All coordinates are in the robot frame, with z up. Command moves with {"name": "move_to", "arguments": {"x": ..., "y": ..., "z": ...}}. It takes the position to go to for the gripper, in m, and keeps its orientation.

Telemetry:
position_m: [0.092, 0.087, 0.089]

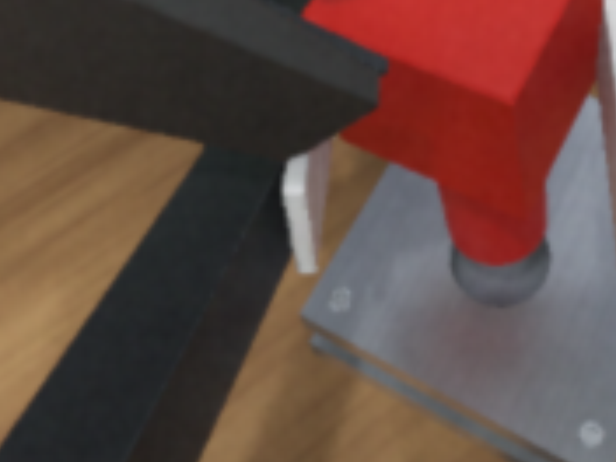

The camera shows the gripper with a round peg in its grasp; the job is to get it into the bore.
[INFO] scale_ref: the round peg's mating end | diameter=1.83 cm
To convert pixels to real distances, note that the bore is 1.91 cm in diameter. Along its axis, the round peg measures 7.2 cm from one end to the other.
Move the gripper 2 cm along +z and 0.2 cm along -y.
{"name": "move_to", "arguments": {"x": 0.092, "y": 0.085, "z": 0.109}}
